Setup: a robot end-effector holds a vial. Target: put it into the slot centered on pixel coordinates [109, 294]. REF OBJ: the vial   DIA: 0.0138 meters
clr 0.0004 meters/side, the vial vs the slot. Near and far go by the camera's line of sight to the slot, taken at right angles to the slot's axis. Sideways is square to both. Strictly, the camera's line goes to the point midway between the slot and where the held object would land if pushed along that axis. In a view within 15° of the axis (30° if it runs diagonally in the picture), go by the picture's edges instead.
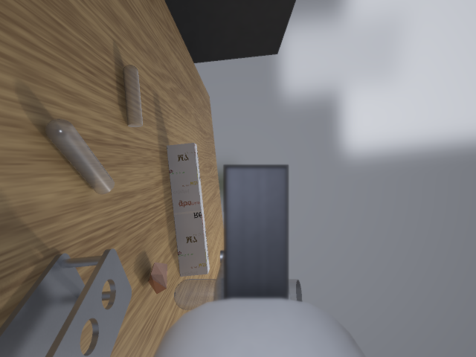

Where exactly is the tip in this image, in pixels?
[174, 294]
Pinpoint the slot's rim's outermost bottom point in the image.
[107, 309]
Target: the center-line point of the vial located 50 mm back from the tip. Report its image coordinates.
[279, 294]
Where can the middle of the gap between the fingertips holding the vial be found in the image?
[246, 291]
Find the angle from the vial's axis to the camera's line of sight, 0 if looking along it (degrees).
77°
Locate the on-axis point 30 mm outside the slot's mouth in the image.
[166, 288]
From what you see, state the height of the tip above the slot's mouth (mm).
37 mm
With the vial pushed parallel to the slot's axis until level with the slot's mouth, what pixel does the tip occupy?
[99, 301]
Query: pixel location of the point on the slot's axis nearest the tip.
[179, 287]
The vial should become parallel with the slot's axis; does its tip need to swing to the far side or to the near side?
far side
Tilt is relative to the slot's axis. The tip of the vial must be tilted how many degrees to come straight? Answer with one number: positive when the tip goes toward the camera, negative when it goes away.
-2°
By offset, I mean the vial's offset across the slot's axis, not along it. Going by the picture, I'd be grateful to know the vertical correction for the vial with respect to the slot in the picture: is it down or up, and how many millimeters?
Up, 3 mm
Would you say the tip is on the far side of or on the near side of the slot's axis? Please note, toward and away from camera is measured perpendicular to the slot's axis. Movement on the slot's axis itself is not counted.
near side
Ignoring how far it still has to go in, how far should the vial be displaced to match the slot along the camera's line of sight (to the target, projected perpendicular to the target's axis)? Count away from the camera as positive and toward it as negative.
+9 mm
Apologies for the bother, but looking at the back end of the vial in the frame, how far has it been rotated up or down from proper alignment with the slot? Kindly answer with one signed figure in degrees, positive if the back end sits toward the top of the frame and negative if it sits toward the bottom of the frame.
-5°
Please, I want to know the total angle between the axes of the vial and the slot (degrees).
6°
